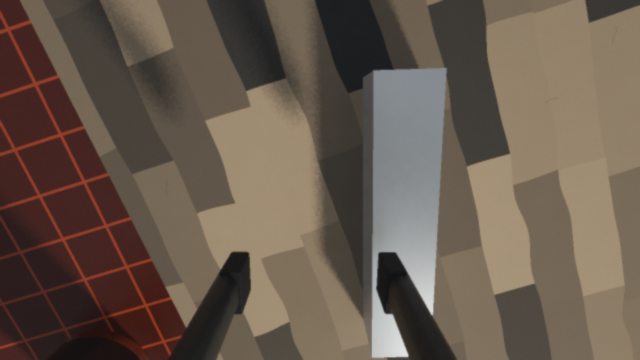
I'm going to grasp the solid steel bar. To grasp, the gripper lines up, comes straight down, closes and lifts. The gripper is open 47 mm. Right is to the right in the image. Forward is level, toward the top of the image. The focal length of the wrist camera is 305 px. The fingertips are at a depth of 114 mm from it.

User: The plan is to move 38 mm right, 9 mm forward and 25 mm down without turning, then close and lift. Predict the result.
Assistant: It's held firmly, and lifts cleanly.

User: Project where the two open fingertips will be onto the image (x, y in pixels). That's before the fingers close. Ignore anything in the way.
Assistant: [345, 222] and [450, 222]

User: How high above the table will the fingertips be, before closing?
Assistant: 15 mm

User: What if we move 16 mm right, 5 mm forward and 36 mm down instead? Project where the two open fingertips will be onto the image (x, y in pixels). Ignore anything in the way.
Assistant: [299, 223] and [396, 224]

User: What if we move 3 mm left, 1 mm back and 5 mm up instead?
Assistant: [240, 281] and [372, 281]

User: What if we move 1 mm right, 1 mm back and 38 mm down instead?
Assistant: [268, 232] and [362, 232]

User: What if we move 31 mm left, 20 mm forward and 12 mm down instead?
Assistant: [175, 210] and [295, 210]

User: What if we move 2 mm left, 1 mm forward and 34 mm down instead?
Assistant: [261, 233] and [359, 233]

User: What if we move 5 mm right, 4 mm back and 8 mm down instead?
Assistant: [268, 269] and [385, 269]

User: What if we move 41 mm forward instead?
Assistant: [244, 161] and [381, 162]
